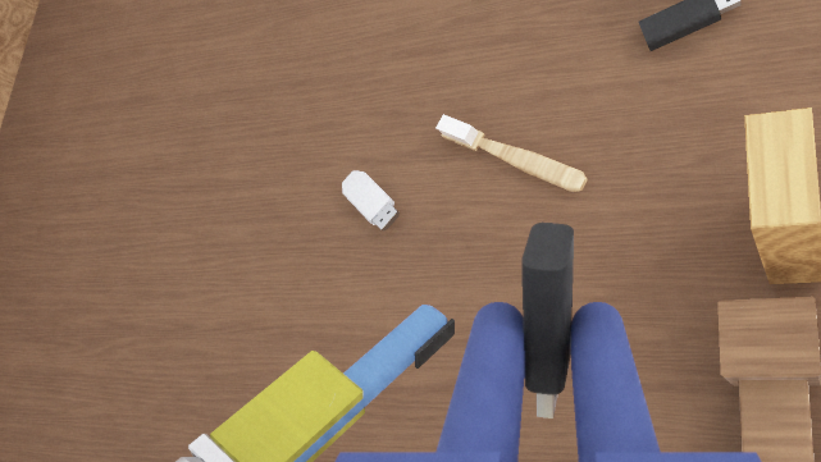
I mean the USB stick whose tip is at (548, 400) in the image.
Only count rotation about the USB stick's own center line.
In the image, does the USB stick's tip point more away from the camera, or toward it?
Away

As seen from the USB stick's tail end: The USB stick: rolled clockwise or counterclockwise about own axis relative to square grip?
Clockwise

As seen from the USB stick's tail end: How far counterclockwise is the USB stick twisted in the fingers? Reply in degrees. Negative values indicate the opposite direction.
-9
